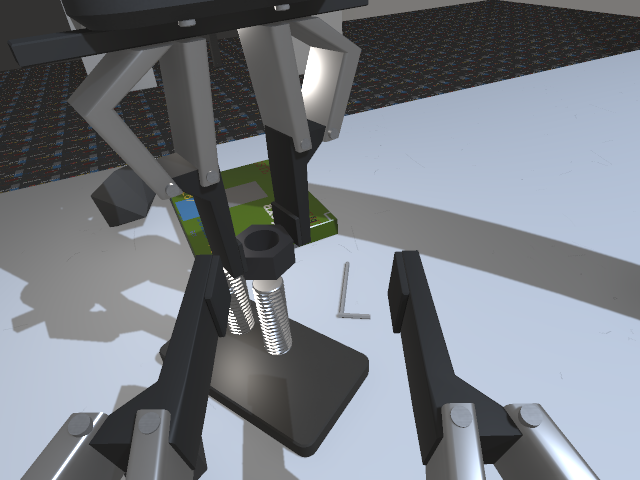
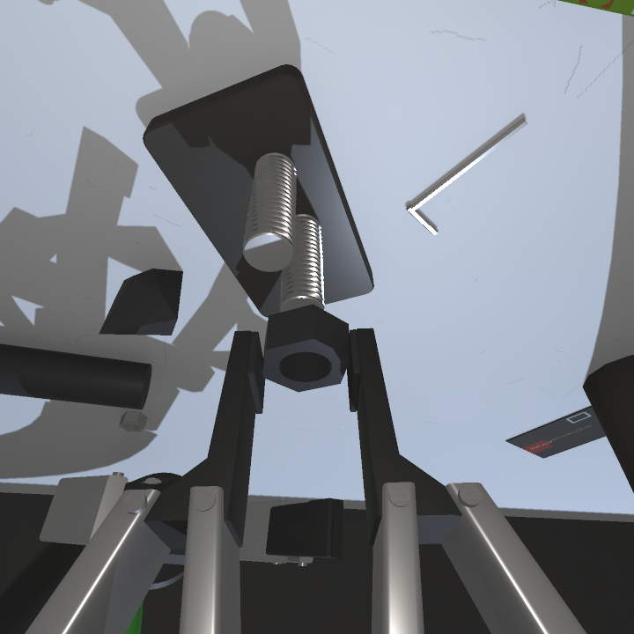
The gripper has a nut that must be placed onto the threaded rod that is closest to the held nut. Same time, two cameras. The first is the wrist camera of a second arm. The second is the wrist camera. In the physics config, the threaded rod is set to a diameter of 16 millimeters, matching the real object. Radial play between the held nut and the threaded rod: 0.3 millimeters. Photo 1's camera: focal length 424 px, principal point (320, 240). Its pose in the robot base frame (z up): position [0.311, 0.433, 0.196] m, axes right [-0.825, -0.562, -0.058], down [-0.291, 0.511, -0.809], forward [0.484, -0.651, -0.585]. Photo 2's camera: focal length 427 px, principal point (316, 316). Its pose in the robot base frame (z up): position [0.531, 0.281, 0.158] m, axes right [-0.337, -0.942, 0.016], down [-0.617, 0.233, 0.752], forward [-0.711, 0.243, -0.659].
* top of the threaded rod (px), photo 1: (267, 281)
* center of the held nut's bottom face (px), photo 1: (265, 262)
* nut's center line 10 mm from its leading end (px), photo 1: (262, 246)
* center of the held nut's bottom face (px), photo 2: (305, 333)
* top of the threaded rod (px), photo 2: (302, 312)
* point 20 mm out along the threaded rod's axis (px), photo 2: (301, 359)
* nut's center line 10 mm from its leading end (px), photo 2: (305, 358)
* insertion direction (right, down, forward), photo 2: [-0.02, -0.75, 0.66]
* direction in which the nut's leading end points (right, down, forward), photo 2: [-0.02, -0.76, 0.65]
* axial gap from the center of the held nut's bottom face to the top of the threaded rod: 1.06 cm
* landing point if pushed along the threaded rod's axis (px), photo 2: (305, 309)
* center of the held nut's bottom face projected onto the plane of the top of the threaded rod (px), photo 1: (268, 279)

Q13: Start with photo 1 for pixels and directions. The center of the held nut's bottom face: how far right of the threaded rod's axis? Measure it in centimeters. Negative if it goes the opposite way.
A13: 0.06

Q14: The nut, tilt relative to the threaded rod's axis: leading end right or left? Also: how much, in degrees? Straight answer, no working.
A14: 0°

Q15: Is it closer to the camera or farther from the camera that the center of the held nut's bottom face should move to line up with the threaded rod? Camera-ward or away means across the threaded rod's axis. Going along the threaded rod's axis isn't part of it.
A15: closer

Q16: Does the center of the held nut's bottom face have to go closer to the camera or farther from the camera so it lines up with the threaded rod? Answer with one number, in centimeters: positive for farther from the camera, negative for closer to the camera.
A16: -0.17

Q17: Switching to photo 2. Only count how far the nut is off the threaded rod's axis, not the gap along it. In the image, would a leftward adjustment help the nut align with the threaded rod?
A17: Yes

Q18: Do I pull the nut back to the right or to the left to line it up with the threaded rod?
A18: left
